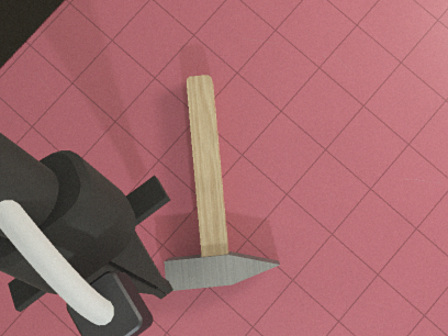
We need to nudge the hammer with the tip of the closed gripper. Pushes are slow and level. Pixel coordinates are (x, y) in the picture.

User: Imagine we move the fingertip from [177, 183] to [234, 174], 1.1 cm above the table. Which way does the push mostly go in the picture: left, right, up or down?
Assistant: right

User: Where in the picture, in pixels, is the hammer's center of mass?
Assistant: [212, 259]

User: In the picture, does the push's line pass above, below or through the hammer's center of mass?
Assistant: Above it

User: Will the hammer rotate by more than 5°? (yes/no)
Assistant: yes
